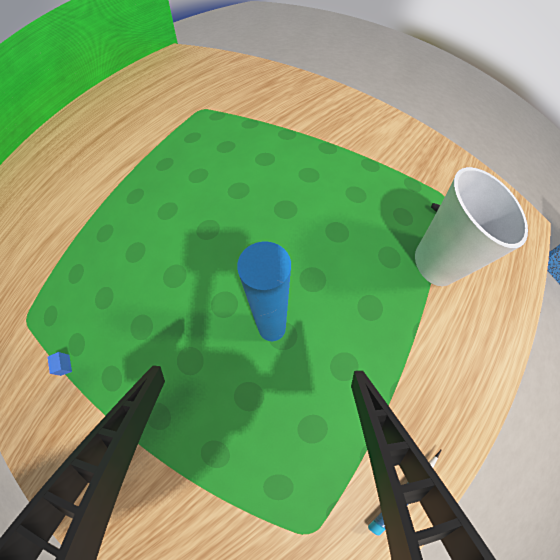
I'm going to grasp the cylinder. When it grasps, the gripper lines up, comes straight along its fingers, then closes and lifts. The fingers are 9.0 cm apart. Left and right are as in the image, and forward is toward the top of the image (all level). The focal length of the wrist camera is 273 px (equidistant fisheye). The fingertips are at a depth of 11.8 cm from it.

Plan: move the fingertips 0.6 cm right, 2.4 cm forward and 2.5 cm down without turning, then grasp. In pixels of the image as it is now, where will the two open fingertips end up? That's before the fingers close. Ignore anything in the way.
(192, 336) and (348, 337)

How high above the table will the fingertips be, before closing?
6.4 cm

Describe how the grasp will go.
The fingers miss it, and close on air.
